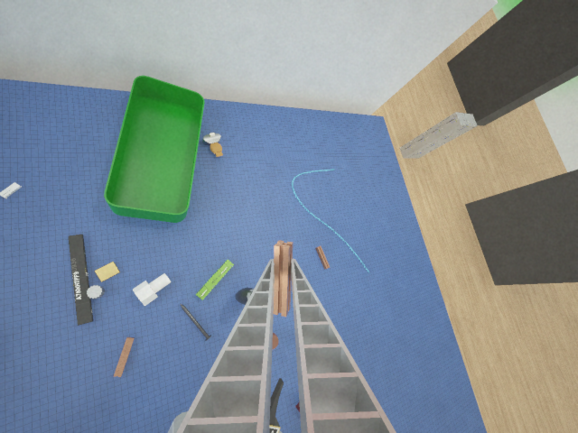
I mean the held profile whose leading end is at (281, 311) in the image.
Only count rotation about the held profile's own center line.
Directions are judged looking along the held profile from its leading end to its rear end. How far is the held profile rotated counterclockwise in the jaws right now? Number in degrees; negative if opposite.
18.4
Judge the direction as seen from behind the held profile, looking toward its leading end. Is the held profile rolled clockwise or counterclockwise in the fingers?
clockwise
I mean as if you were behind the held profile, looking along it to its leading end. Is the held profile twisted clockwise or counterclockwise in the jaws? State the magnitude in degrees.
clockwise, 18.4°
